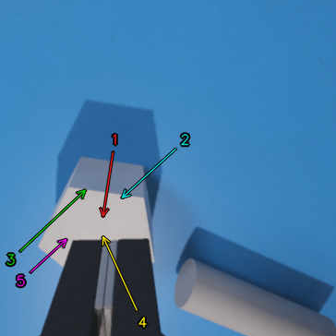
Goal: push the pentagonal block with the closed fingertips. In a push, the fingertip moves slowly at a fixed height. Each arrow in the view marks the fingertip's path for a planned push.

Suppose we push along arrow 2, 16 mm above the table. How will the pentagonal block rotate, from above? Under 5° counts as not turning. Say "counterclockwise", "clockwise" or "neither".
neither
